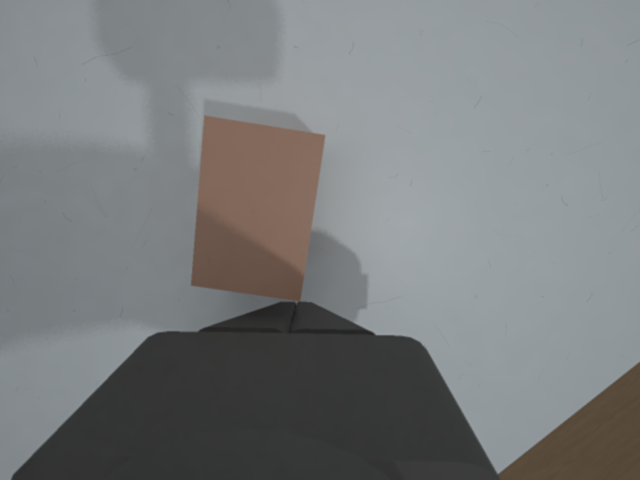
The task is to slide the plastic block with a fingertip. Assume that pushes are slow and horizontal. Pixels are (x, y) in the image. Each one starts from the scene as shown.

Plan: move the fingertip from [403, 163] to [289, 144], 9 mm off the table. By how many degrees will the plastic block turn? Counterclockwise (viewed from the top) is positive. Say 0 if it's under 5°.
61

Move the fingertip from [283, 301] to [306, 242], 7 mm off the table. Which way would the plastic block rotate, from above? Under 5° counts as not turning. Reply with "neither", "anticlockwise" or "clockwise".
anticlockwise
